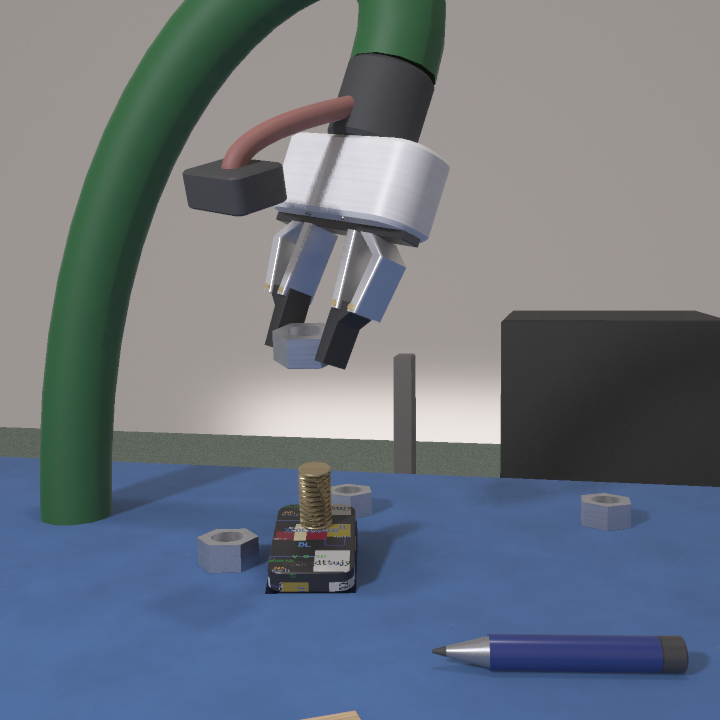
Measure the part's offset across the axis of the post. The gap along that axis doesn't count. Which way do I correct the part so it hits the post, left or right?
right

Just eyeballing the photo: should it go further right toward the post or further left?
It should go further right.

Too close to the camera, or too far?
Too close.

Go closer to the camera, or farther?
Farther.
